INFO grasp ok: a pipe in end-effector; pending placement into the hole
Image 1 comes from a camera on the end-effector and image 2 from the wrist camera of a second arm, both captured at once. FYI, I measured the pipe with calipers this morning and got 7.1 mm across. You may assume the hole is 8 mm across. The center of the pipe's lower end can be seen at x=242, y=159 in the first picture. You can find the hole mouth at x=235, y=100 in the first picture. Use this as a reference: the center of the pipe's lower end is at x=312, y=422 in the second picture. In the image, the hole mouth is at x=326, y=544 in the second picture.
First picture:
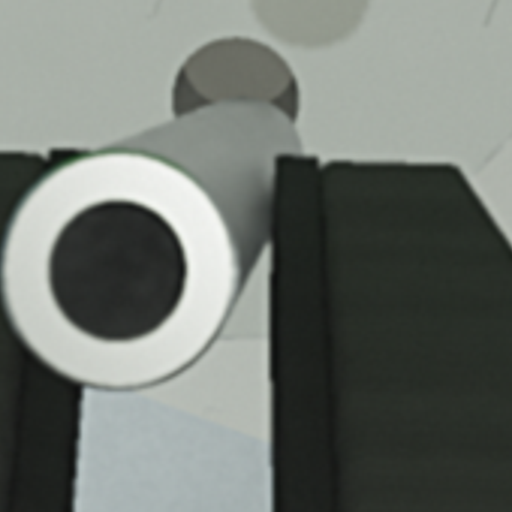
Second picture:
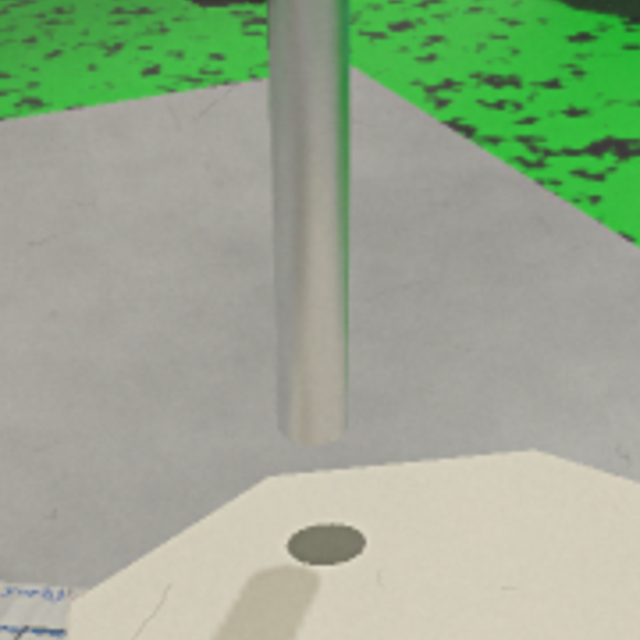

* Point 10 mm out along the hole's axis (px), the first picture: x=231, y=140
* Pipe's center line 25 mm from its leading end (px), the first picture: x=217, y=181
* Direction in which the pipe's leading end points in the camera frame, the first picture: [0.05, 0.13, 0.99]
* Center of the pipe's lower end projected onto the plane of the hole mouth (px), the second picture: x=319, y=544
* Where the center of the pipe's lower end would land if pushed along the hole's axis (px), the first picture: x=246, y=100
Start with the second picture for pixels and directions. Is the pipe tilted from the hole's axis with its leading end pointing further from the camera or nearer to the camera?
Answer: Further
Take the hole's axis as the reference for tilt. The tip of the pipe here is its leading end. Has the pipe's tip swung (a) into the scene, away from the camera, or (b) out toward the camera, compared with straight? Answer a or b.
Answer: a
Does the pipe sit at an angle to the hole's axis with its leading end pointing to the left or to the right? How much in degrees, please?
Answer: 2° left
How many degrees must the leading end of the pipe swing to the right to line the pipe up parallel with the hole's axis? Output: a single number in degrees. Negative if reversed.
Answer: +2
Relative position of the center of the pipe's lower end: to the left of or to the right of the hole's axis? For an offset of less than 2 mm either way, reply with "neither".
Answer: neither
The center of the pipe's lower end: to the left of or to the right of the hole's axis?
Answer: Left
